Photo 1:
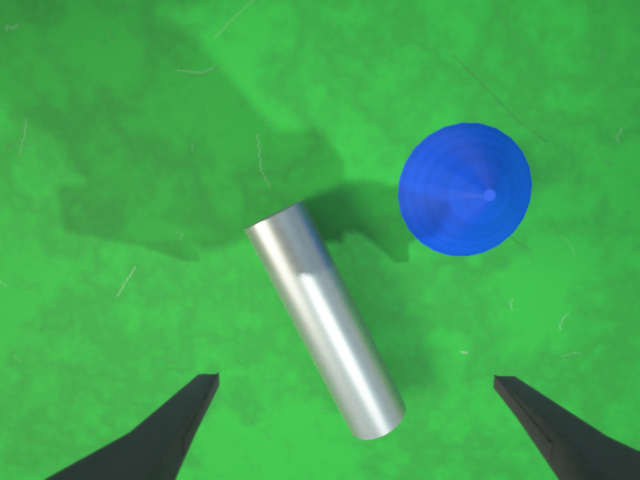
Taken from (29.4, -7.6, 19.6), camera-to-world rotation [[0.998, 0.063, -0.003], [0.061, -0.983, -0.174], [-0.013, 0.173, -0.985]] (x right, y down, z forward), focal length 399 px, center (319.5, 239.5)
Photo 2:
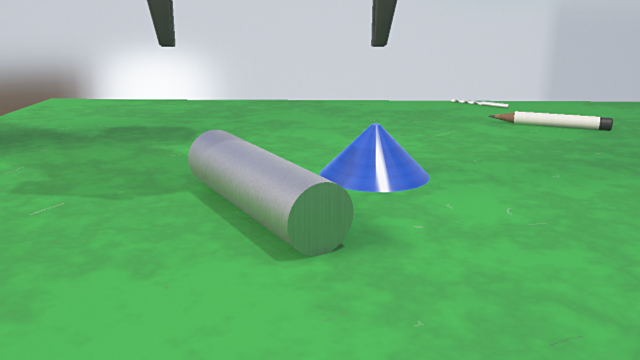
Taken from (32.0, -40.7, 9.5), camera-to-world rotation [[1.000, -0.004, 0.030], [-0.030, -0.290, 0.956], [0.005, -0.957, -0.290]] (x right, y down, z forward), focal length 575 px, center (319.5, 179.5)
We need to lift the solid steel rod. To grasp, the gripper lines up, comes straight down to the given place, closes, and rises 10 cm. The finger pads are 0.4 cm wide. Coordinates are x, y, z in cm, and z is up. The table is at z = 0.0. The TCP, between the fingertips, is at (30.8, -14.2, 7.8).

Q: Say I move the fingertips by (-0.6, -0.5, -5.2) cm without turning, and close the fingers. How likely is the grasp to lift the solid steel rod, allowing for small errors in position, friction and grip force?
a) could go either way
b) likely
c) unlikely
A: c

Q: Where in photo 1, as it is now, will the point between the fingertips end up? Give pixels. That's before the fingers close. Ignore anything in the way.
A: (332, 329)

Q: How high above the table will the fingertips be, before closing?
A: 2.6 cm

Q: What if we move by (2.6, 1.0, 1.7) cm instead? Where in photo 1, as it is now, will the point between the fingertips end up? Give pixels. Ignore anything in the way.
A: (457, 384)

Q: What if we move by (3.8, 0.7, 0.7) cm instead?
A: (486, 378)

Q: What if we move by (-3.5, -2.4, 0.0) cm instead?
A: (246, 441)

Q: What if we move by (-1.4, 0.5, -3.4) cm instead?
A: (315, 322)

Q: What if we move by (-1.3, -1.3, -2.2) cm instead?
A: (315, 379)

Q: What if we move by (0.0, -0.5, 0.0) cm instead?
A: (354, 395)

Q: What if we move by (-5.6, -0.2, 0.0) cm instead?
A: (181, 374)
